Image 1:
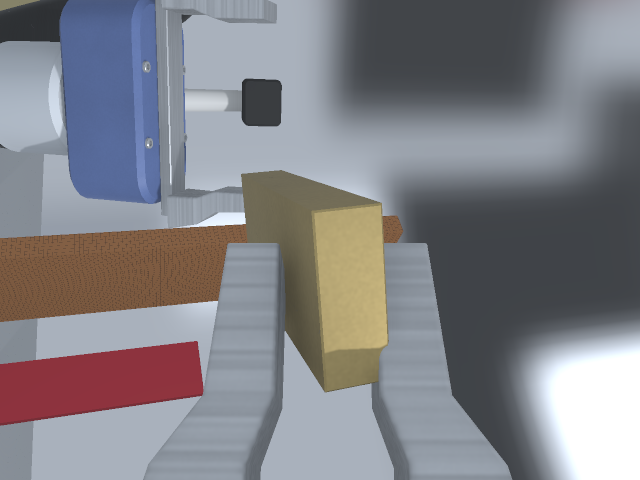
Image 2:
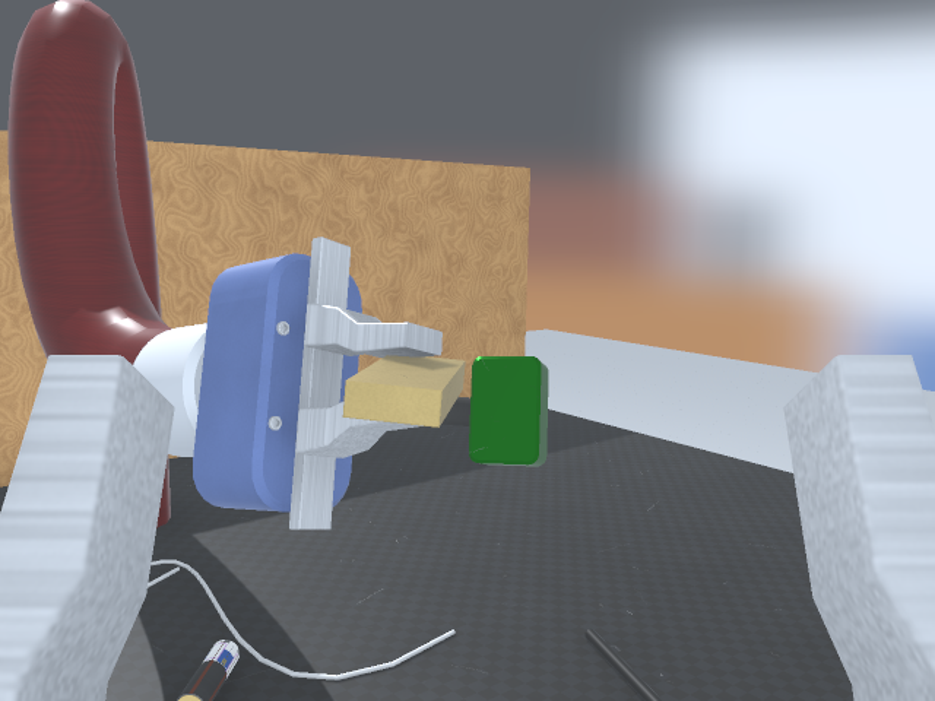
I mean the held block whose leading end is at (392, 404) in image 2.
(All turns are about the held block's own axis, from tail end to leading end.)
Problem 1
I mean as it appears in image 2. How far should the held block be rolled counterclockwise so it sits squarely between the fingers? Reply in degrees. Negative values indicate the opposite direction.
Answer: 4
